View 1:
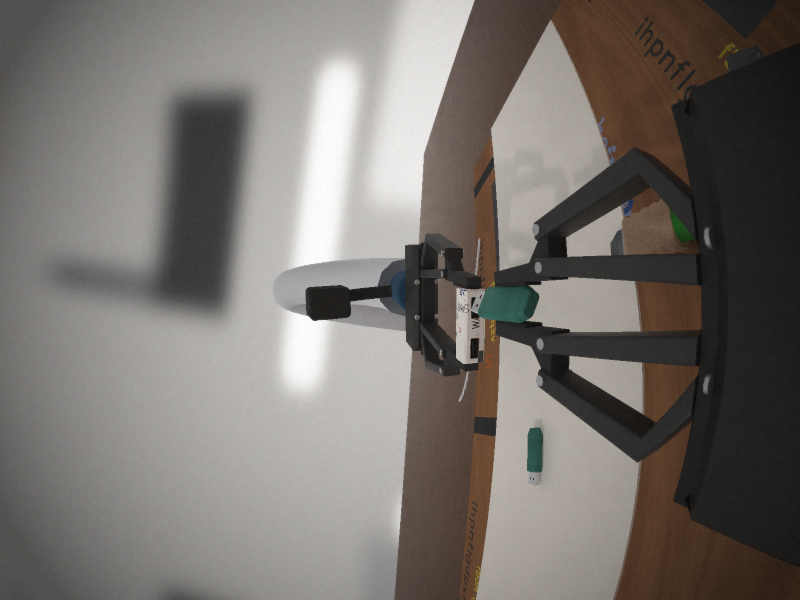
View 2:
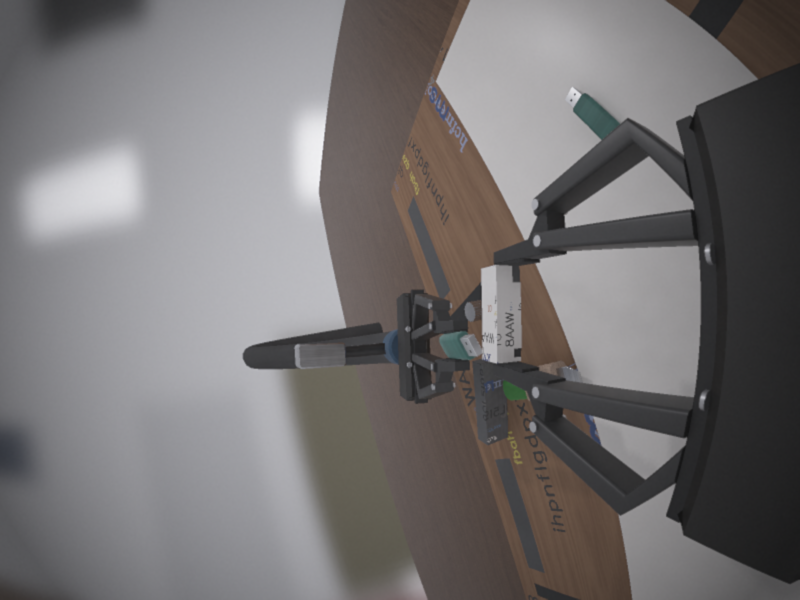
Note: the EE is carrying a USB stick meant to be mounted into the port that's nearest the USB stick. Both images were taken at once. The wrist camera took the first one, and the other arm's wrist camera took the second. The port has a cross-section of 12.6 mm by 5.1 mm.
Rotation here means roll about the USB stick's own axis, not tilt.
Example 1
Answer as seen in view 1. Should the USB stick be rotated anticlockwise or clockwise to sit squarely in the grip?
Anticlockwise
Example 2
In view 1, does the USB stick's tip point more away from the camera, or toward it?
Away
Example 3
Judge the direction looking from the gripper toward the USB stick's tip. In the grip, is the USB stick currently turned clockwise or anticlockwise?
Clockwise
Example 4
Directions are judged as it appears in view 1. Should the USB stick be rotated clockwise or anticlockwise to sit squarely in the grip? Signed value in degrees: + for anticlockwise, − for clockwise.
+27.1
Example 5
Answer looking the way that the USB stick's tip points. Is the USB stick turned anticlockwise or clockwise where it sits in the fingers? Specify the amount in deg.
Clockwise, 27.1°
